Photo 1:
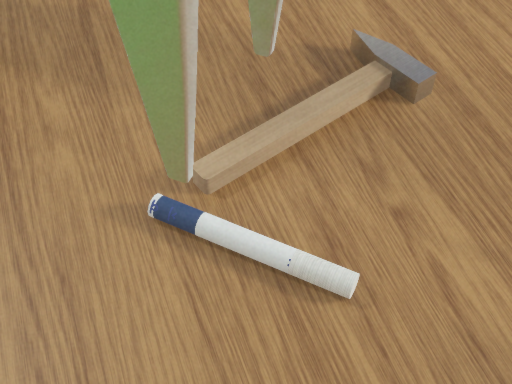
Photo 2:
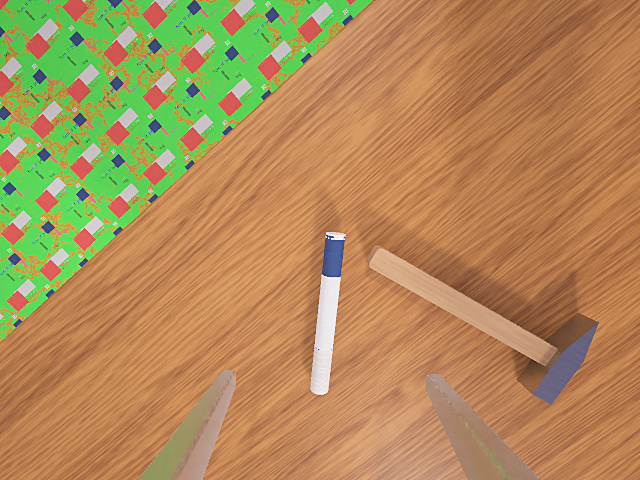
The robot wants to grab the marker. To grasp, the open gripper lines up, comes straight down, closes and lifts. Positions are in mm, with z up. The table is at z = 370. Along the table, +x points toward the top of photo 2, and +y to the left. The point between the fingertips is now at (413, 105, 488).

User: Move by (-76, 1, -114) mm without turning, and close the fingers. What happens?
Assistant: It's held firmly, and lifts cleanly.
